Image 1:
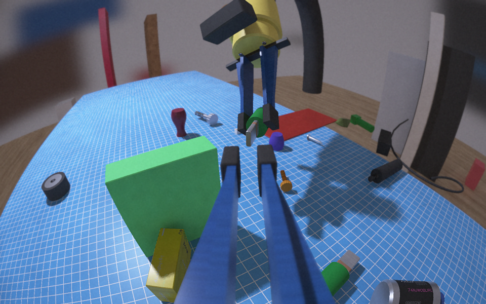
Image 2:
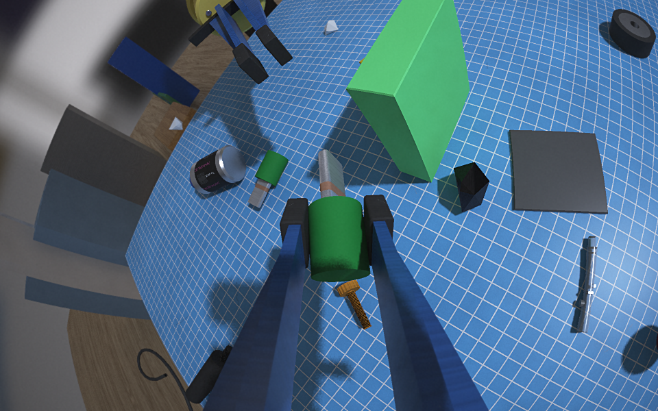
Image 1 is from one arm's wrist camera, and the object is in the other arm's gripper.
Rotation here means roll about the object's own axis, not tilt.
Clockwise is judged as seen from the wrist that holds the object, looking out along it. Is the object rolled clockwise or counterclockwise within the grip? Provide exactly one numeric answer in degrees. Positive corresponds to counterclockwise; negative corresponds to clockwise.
26
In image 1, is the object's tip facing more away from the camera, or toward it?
toward
